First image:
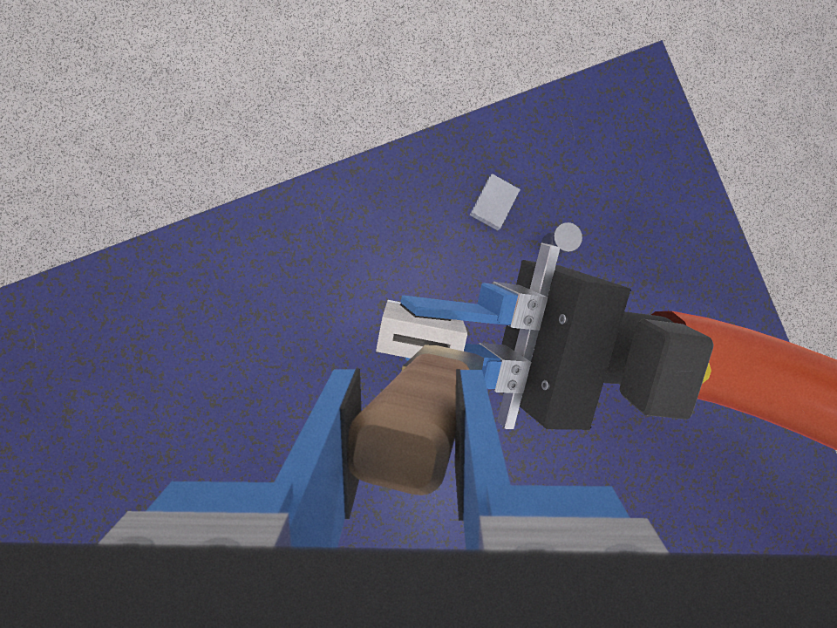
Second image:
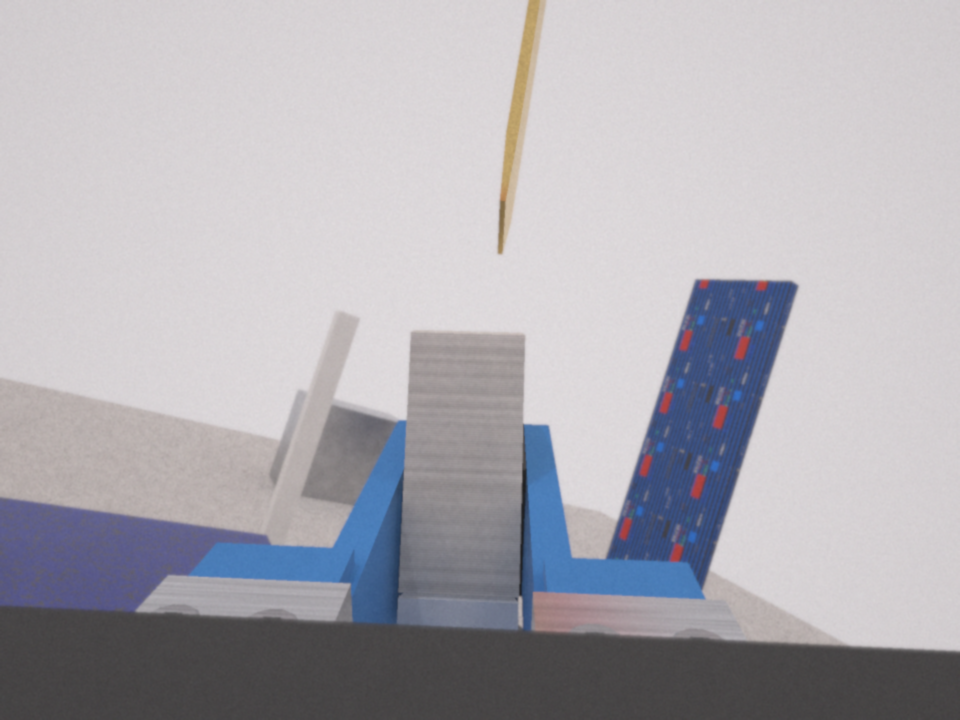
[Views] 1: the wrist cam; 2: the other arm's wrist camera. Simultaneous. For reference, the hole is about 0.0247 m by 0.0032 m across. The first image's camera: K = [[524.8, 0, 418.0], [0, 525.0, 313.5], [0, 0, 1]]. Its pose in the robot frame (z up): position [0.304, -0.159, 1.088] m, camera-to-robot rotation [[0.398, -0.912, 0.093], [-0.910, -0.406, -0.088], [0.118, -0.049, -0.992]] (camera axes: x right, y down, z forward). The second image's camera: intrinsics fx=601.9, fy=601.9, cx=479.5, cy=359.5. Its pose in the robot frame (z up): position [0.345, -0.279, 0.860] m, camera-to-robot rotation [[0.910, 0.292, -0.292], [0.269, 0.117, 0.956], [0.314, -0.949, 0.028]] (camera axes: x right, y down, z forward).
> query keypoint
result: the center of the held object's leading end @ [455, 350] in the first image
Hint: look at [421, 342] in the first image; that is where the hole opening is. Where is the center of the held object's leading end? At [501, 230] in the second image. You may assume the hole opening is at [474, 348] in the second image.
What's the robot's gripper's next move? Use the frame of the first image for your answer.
Tilt the held object's back end 7 degrees right and 10 degrees to the far side, pivoting on its tip. Move the held object 13.6 mm left. Then guide it straight in.
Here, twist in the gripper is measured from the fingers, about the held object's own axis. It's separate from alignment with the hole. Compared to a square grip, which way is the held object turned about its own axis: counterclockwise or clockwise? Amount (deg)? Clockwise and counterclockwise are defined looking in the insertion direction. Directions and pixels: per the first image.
11 degrees clockwise
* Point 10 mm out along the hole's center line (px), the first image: [421, 349]
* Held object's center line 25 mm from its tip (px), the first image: [449, 360]
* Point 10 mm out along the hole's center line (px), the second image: [476, 289]
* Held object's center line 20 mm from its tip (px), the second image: [519, 116]
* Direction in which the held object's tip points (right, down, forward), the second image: [-0.16, 0.95, -0.28]
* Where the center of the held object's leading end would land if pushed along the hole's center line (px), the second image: [497, 337]
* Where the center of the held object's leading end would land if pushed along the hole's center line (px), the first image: [453, 339]
